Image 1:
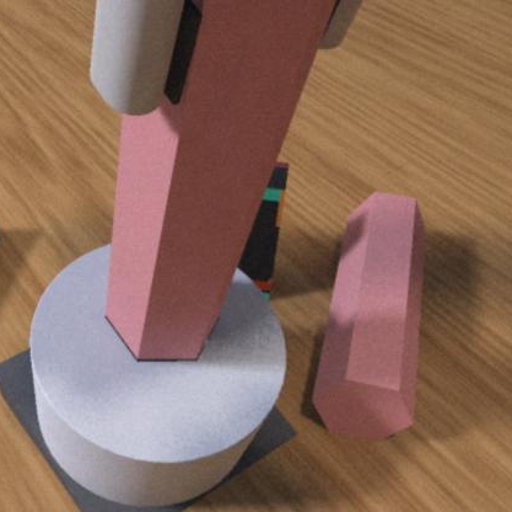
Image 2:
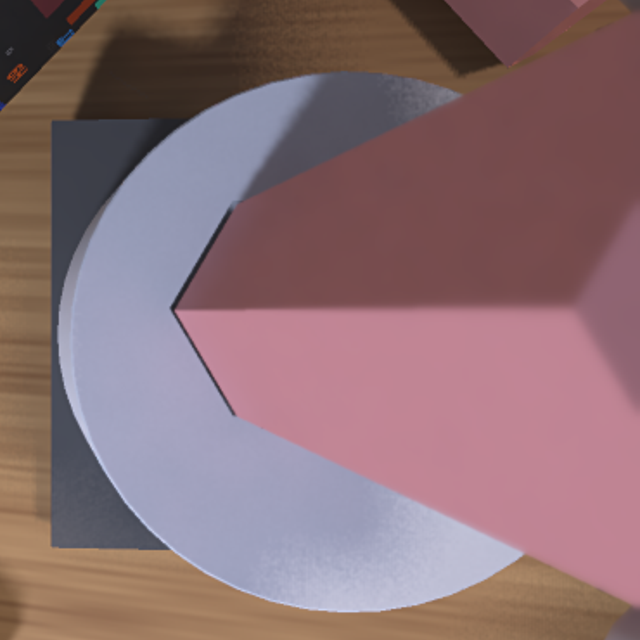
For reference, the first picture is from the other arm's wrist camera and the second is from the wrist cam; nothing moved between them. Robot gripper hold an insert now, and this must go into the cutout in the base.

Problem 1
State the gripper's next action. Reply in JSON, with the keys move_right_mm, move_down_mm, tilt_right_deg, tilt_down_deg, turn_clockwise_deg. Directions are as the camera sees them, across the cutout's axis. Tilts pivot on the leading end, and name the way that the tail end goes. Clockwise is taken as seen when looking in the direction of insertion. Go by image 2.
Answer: {"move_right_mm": -0.1, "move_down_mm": -0.3, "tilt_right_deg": 0, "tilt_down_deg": 0, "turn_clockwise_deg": 0}
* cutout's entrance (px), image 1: [163, 317]
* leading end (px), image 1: [163, 315]
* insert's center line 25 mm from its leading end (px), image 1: [173, 269]
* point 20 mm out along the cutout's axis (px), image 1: [171, 282]
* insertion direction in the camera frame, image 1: [-0.16, 0.47, 0.87]
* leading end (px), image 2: [300, 310]
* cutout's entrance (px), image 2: [296, 308]
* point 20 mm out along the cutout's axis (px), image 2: [334, 308]
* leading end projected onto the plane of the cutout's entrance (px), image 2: [297, 310]
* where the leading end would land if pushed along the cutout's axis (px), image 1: [162, 317]
